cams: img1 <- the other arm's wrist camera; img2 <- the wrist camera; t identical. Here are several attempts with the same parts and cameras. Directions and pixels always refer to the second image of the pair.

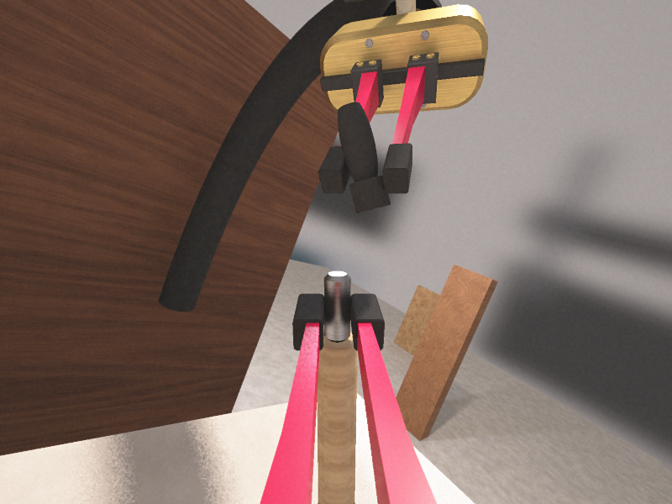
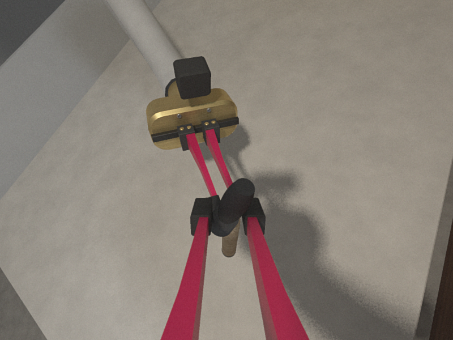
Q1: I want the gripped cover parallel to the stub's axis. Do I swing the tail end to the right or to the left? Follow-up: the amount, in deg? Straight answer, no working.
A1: Left, 15 degrees

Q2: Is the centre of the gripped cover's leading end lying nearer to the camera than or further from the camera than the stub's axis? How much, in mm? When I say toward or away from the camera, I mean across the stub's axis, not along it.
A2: Nearer, 24.5 mm

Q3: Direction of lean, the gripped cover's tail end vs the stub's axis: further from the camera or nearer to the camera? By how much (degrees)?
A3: Further, 1 degree

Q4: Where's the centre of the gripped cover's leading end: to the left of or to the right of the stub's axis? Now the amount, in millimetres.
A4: Left, 7.2 mm

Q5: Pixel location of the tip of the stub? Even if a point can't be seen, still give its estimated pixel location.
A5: [232, 206]

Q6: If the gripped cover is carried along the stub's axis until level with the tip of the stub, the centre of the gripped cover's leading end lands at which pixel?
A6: [220, 238]

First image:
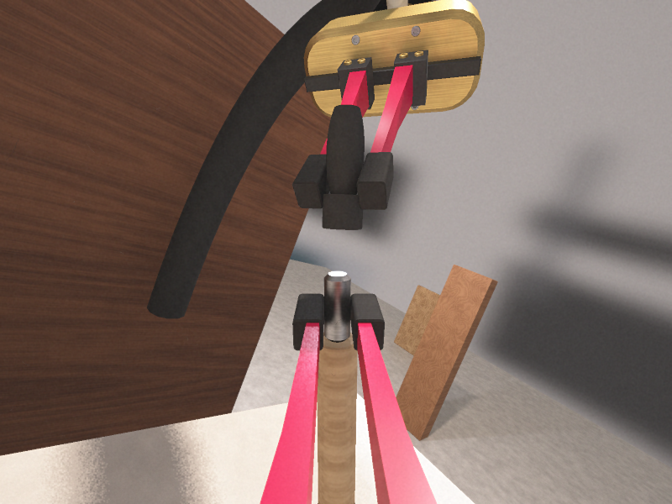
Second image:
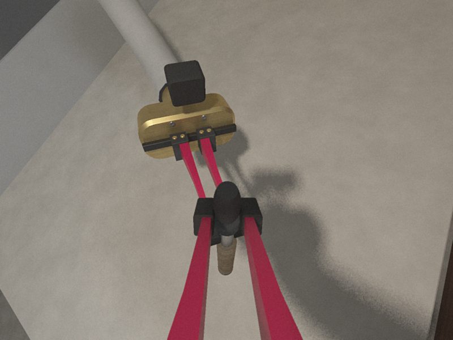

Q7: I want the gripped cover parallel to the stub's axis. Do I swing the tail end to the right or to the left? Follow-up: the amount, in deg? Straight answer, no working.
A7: Right, 1 degree

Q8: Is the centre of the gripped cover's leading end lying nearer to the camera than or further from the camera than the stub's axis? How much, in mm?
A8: Nearer, 4.1 mm

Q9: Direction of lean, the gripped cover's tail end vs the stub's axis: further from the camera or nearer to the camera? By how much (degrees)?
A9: Nearer, 4 degrees

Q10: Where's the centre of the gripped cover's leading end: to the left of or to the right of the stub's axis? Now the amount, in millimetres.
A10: Left, 0.2 mm

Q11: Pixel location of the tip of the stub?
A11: [227, 228]

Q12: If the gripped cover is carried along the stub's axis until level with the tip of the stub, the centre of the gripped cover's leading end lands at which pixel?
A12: [226, 234]

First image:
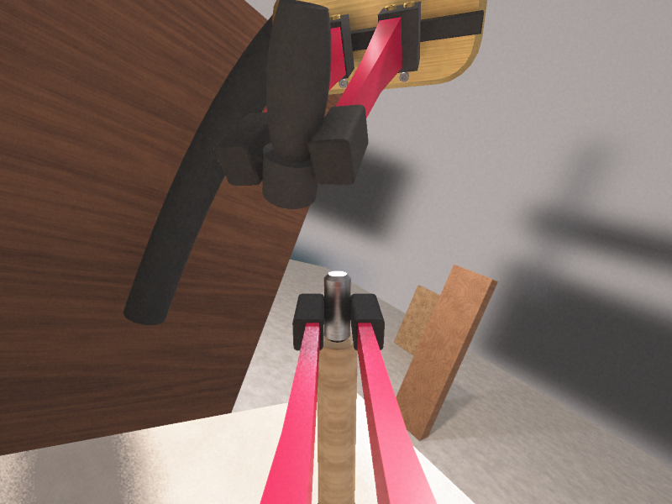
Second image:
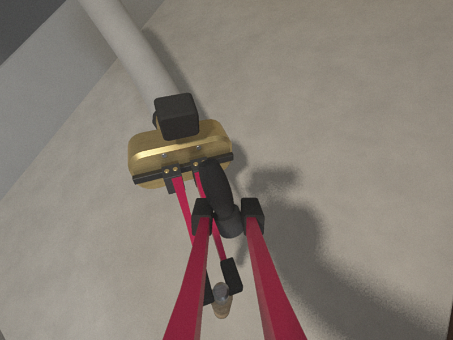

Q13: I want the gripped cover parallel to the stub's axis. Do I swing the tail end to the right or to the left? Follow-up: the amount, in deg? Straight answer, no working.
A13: Right, 18 degrees

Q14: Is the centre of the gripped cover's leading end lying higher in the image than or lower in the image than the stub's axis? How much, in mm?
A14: Higher, 25.9 mm

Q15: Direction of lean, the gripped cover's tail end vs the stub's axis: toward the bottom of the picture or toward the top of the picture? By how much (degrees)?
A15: Up, 26 degrees

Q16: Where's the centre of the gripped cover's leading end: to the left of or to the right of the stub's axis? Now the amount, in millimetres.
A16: Right, 6.3 mm

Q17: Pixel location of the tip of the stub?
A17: [221, 290]

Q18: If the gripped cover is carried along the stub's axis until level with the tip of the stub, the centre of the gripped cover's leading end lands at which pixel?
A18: [230, 246]

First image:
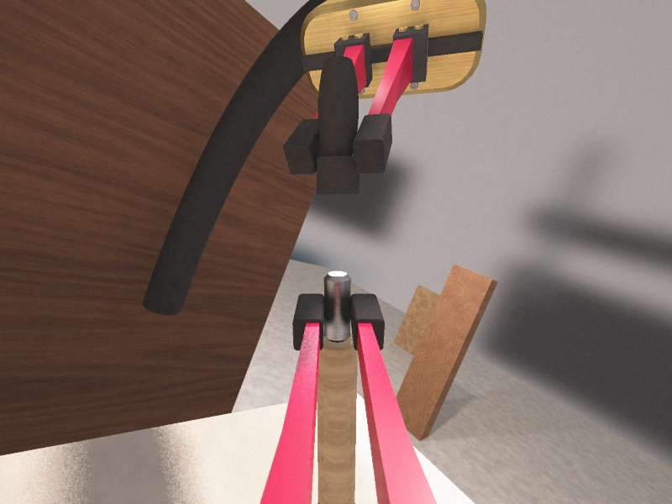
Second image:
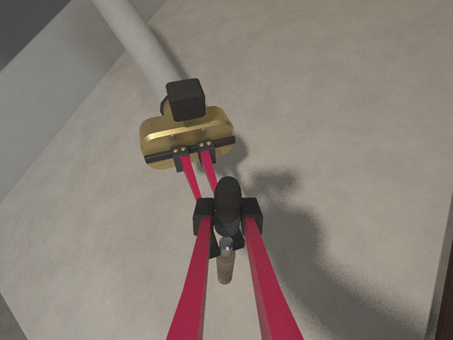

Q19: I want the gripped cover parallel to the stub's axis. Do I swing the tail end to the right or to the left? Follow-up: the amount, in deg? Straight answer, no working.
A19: 0 degrees

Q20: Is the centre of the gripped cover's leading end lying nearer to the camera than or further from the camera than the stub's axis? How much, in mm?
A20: 0.0 mm

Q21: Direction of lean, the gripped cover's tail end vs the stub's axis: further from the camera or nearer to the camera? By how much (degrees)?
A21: 0 degrees

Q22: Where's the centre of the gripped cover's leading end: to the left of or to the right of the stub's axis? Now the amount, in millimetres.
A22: 0.0 mm

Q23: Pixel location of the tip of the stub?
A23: [226, 242]

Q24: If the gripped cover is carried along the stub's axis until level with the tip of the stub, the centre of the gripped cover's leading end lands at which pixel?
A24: [226, 242]

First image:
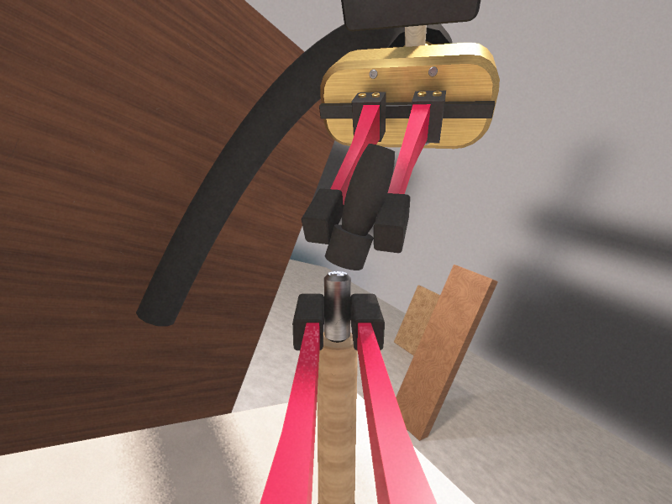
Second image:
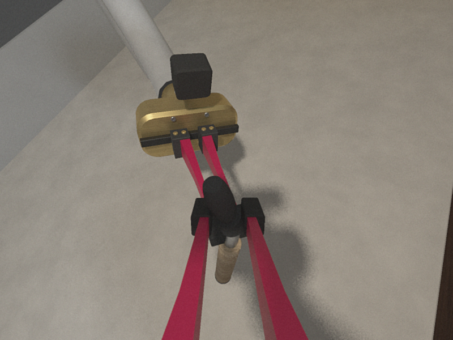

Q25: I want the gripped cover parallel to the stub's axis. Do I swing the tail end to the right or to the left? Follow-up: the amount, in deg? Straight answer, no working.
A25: Right, 17 degrees

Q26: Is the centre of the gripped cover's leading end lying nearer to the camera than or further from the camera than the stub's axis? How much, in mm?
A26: Nearer, 2.5 mm

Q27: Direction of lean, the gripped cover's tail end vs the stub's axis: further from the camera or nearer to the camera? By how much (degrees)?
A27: Nearer, 6 degrees

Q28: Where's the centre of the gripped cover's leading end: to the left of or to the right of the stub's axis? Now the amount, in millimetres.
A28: Left, 1.2 mm

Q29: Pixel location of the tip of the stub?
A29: [234, 225]

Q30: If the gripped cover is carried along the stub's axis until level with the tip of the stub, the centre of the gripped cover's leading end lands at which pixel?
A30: [231, 228]

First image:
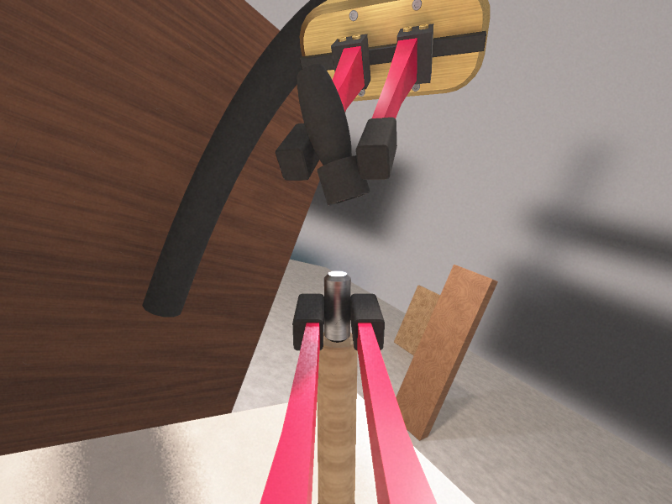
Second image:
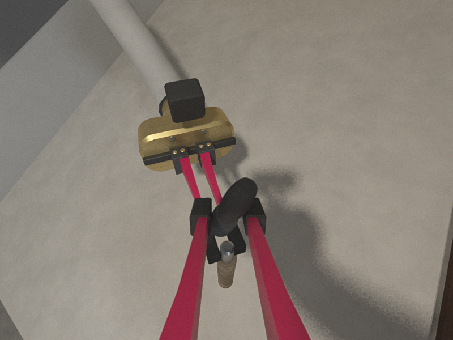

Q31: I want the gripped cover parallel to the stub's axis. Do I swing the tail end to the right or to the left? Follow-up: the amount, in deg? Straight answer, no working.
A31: Left, 18 degrees

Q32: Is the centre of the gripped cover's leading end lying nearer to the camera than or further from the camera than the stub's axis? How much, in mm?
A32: Further, 3.8 mm

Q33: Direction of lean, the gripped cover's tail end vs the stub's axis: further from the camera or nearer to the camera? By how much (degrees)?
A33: Further, 1 degree

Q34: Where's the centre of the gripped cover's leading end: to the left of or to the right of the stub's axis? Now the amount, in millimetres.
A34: Left, 5.1 mm

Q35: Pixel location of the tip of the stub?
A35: [227, 247]

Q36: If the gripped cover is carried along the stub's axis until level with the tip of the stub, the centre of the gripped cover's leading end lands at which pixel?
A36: [219, 241]
